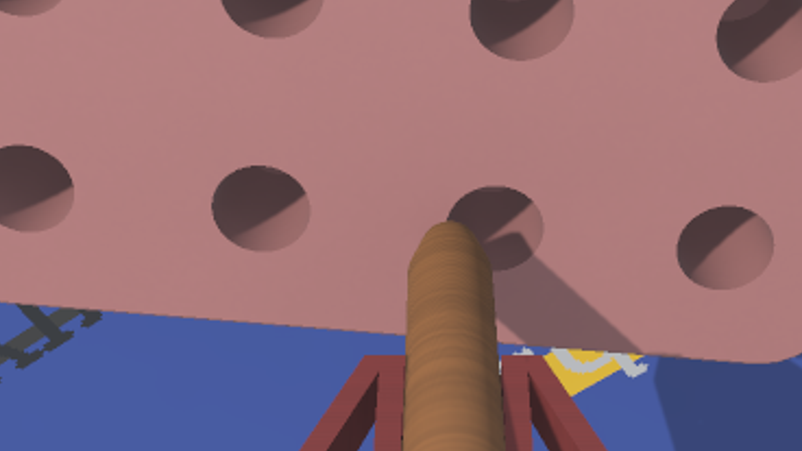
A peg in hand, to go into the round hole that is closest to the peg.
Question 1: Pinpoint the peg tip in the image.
[449, 244]
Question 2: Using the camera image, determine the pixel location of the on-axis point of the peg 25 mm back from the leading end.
[453, 427]
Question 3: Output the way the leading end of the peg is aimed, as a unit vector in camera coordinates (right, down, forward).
[-0.02, -0.38, 0.93]
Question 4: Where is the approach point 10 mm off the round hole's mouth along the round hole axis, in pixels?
[498, 286]
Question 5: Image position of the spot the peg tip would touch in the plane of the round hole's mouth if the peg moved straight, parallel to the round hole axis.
[449, 229]
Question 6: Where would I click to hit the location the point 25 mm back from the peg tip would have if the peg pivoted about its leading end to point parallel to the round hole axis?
[448, 418]
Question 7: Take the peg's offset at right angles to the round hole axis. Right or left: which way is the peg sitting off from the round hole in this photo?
left
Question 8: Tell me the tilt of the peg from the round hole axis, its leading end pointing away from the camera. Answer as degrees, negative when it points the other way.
-2
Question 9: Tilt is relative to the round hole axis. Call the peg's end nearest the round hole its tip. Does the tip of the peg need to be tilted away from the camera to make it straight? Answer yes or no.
yes
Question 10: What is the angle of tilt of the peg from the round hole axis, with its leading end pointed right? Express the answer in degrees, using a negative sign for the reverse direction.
-1
